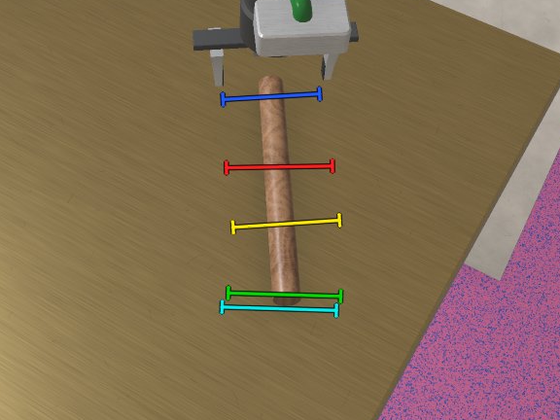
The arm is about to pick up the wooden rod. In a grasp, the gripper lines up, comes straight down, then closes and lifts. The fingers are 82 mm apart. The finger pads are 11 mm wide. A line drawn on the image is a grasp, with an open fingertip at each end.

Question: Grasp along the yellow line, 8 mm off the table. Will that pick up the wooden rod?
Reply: Yes
